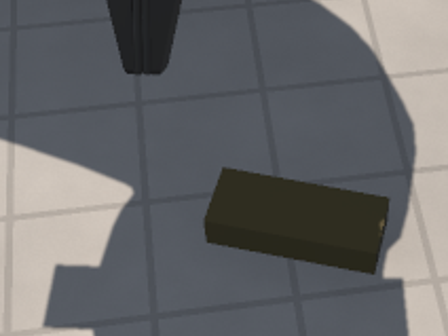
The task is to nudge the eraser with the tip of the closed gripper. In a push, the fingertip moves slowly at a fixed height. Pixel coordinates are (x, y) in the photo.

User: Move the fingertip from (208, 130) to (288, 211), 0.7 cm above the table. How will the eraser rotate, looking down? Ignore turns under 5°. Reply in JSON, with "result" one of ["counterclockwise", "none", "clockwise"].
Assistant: {"result": "counterclockwise"}
